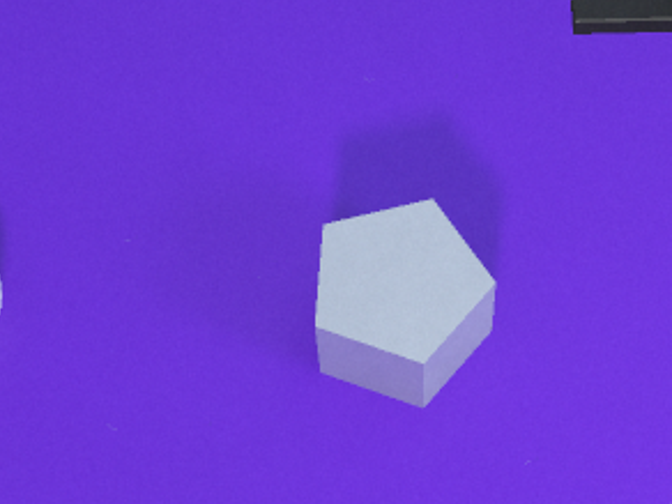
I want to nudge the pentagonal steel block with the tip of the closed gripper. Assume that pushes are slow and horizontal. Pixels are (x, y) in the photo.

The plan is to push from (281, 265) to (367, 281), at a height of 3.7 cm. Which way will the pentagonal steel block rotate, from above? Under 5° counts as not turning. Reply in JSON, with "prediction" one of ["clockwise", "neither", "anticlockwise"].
{"prediction": "neither"}
